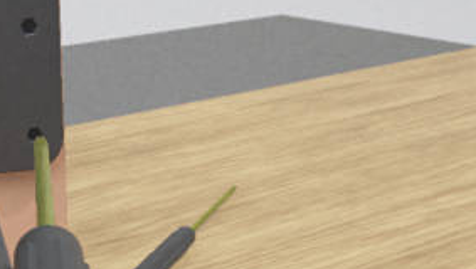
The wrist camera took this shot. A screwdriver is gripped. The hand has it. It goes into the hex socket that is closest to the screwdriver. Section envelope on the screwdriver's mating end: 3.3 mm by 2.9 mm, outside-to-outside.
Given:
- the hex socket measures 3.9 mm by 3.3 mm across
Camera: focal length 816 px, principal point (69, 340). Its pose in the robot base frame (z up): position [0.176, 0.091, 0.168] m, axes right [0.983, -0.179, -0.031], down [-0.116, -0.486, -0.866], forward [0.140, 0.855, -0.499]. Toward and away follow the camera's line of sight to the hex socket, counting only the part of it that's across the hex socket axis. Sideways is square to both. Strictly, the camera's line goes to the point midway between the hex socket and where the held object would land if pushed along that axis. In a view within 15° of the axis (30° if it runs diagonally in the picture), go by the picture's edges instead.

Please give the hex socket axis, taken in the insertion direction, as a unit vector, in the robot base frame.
[0.00, 1.00, 0.00]
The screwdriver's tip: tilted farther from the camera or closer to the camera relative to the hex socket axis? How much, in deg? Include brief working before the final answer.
Tip at (40, 142)
50 mm back along its center line: (44, 203)
If it were straight, that would be at (80, 216)
The difference has a component of 27.5 px closer to the camera
At about 5.0 px/mm, that's 27.5 / 5.0 = 5.5 mm
Its rear end leans asin(5.5 / 50) = 6° that way, so its tip points farther from the camera
Answer: Farther, 6°
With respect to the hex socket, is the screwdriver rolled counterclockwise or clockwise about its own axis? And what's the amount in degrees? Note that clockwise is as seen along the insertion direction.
Hard to tell from this view: probably between 25° clockwise and 5° counterclockwise. A closer look or another angle would help.
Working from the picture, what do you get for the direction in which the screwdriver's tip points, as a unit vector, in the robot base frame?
[0.13, 0.99, -0.06]
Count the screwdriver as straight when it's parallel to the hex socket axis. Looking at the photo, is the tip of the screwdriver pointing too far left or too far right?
It's pointing too far right.
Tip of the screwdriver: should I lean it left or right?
Left.
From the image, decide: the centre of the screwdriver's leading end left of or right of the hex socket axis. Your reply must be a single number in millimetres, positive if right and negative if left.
0.4
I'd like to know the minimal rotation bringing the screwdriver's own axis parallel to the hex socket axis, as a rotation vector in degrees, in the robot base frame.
[3, 0, 8]
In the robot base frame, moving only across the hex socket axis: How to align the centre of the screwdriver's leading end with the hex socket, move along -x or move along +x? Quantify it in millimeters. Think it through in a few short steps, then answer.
Move right ≈ -0.4 mm, along [0.91, 0.00, 0.42]
Move farther from the camera ≈ 0.5 mm, along [0.42, 0.00, -0.91]
x: -0.4 × 0.91 + 0.5 × 0.42 = -0.2 mm
Answer: -x, 0.2 mm
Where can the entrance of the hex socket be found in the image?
(34, 135)
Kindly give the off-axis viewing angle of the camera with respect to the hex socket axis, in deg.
17°
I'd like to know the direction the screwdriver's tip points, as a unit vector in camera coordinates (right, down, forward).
[-0.05, -0.44, 0.90]
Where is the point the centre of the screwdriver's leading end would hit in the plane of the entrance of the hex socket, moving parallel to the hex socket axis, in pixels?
(35, 132)
